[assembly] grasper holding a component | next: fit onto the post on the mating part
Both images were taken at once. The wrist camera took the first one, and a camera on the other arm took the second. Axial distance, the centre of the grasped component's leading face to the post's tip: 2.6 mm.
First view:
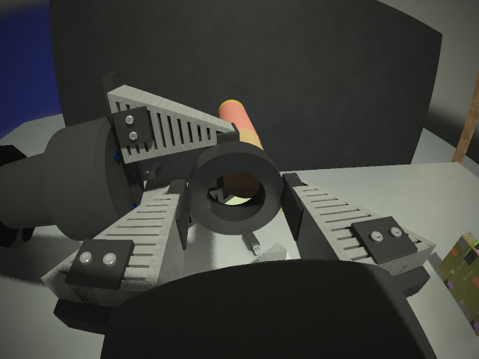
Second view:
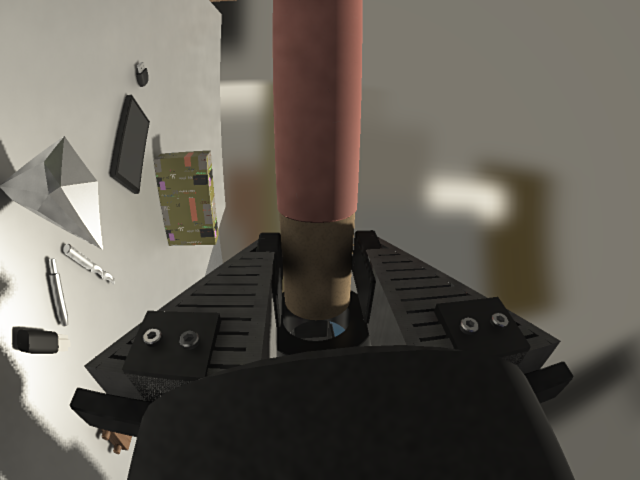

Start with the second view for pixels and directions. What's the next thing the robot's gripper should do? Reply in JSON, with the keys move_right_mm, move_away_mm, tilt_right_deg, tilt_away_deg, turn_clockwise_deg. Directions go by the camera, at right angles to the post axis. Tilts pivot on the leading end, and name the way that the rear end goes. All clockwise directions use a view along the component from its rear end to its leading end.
{"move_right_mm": 0.2, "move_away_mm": 7.5, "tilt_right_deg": -2, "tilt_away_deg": -1, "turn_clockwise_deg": 0}
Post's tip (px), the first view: (248, 177)
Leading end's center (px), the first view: (233, 183)
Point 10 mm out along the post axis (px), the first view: (251, 188)
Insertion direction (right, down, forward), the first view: [-0.10, -0.51, 0.85]
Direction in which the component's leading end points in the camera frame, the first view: [-0.10, -0.48, 0.87]
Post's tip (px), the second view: (317, 298)
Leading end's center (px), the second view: (316, 316)
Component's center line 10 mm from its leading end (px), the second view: (317, 334)
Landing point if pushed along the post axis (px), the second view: (316, 311)
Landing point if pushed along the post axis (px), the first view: (233, 180)

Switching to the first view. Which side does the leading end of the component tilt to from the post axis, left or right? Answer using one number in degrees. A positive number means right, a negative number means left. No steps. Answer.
-1

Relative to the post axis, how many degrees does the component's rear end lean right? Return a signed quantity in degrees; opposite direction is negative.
1
